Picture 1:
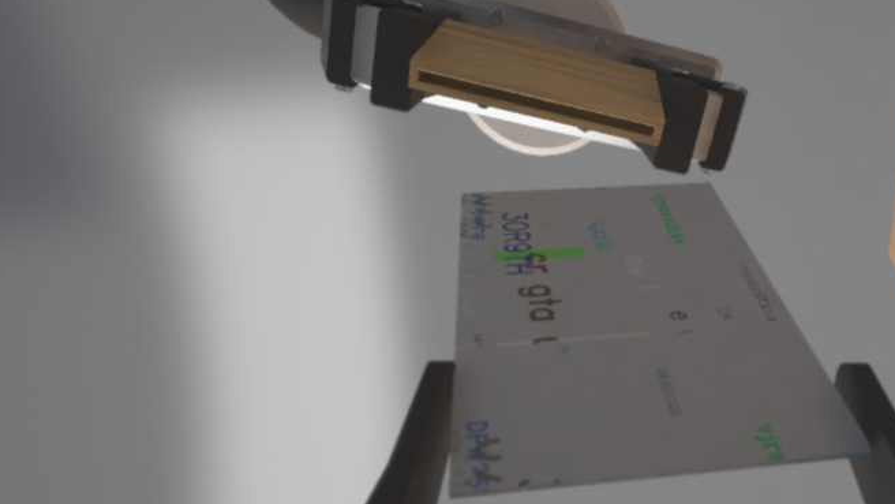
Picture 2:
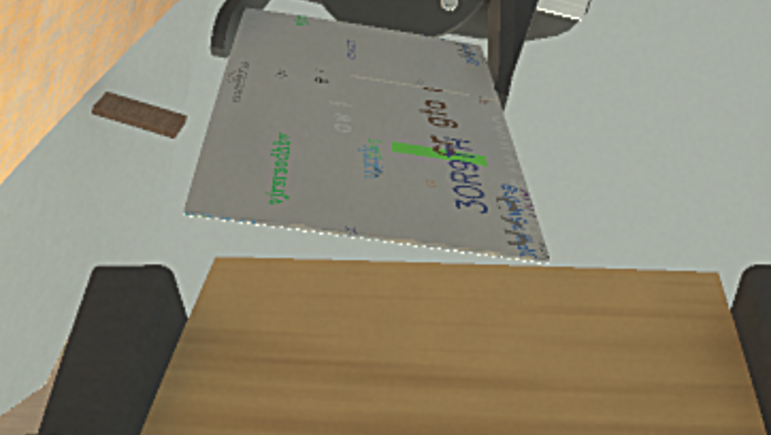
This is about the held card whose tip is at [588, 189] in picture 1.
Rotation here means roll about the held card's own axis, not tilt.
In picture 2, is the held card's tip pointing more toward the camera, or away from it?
toward
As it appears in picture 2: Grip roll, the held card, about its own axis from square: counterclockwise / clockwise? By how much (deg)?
0°
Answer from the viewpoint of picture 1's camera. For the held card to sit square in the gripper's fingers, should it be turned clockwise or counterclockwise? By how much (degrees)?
0°
